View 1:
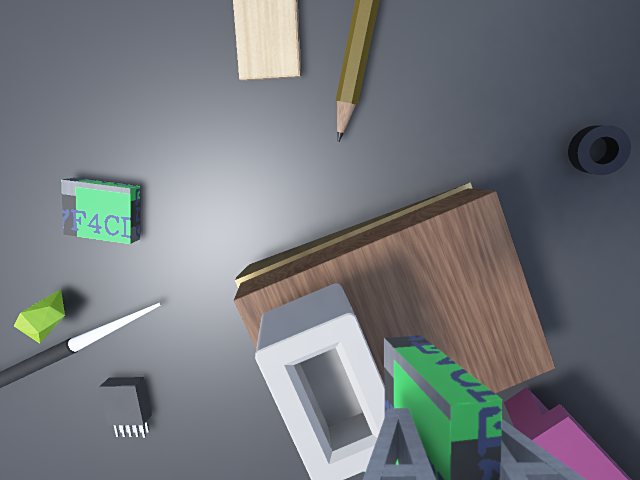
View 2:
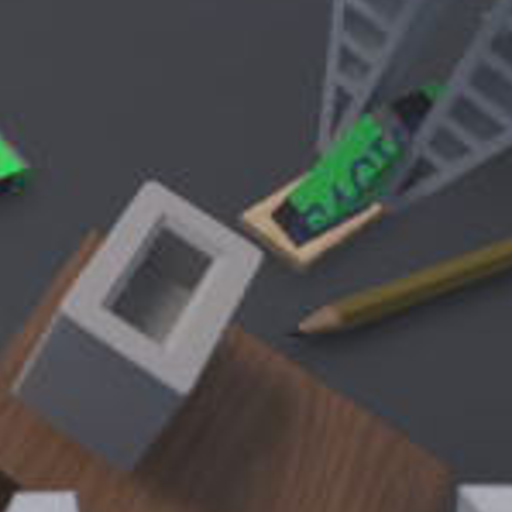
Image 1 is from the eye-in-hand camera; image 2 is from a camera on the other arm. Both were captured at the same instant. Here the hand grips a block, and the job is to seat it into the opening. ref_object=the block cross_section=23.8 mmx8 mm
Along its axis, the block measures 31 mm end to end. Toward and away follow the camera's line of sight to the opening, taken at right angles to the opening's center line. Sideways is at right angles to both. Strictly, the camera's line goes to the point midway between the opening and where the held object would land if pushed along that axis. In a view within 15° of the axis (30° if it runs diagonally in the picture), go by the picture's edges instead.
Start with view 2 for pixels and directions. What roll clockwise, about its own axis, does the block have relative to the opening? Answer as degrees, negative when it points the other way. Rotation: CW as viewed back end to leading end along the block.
21
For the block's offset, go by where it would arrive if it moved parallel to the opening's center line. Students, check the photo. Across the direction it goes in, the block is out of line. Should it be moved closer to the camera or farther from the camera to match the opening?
Closer
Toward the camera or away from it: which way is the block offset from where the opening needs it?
Away
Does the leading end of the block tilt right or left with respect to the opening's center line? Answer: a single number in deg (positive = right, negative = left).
-6
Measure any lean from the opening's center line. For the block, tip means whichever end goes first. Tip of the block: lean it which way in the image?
Right
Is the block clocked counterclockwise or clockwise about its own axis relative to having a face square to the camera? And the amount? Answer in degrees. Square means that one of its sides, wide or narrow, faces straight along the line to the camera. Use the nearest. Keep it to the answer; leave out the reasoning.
11° clockwise
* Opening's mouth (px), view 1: (334, 404)
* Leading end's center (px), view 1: (402, 391)
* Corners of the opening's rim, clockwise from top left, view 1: (293, 368), (336, 350), (374, 438), (333, 456)
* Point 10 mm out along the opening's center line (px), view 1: (338, 424)
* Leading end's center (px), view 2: (319, 212)
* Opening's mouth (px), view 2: (167, 278)
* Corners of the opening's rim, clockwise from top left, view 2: (168, 220), (219, 253), (166, 342), (112, 305)
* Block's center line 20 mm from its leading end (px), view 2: (380, 151)
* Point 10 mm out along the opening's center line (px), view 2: (186, 249)
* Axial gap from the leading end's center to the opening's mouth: 27 mm
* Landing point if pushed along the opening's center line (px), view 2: (260, 291)
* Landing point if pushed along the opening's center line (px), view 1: (377, 343)
